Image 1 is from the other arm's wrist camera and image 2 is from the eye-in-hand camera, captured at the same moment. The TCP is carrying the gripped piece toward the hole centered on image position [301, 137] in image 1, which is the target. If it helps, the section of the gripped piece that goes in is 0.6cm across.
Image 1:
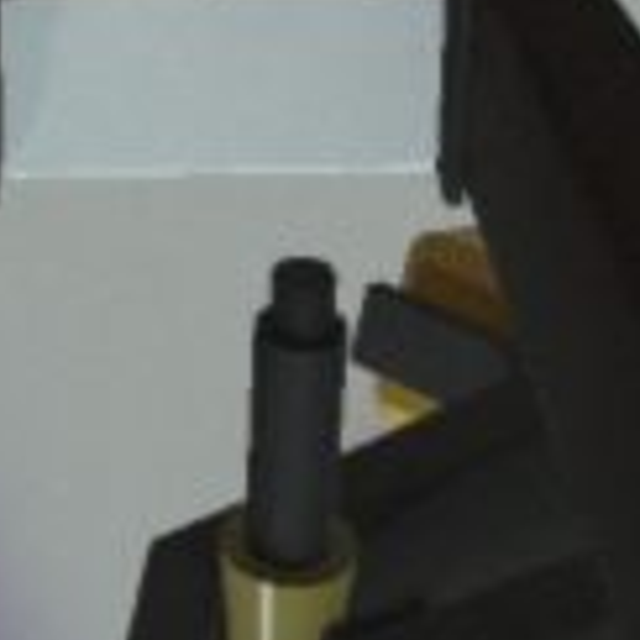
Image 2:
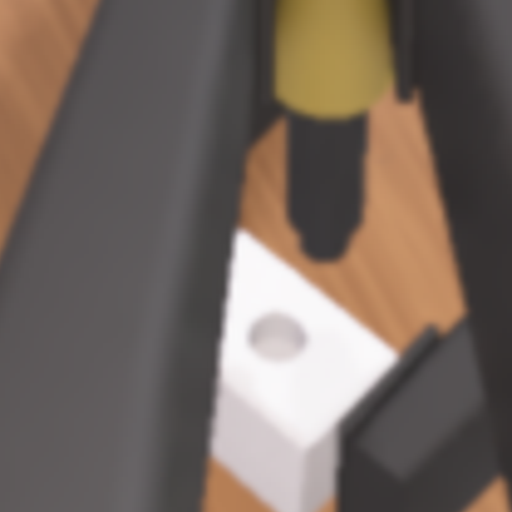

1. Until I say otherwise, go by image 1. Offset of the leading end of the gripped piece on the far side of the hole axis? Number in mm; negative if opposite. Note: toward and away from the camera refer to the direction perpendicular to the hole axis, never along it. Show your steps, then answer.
Image 1: leading end at [304, 272], hole at [301, 137]
Image 2: leading end at [324, 242], hole at [276, 336]
Let g be the gap along the axis, d the offset away from image 1's camera, and s the offset to the right in image 1
s ≈ 0.5 mm
In image 1 it looks 12.0 mm out along the axis: 0.9 g - 0.43 d = 12.0
In image 2 it looks 4.4 mm across the axis (right is positive): -0.54 d + 0.84 s = 4.4
Solving: g = 9.8 mm, d = -7.4 mm
Answer: -7.4

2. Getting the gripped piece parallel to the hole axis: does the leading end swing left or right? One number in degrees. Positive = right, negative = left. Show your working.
Leading end at [304, 272]
30 mm back along its center line: [288, 548]
If it were straight, that would be at [297, 553]
The difference has a component of 9.7 px left
At about 10.57 px/mm, that's 9.7 / 10.57 = 0.9 mm
Its back end leans asin(0.9 / 30) = 2° that way, so its leading end points right
Answer: -2
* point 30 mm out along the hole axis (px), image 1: [295, 420]
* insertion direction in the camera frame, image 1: [0.00, -0.95, -0.32]
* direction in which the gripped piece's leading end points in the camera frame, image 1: [0.03, -0.94, -0.34]
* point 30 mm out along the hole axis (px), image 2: [289, 166]
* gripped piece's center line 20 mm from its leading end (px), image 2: [327, 125]
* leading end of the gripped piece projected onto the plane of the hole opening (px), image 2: [319, 295]
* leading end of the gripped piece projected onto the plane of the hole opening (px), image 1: [306, 173]

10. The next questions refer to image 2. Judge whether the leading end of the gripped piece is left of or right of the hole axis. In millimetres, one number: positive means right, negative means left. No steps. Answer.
4.3

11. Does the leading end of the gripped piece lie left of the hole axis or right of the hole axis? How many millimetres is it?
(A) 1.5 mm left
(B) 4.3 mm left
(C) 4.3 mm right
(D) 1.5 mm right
C
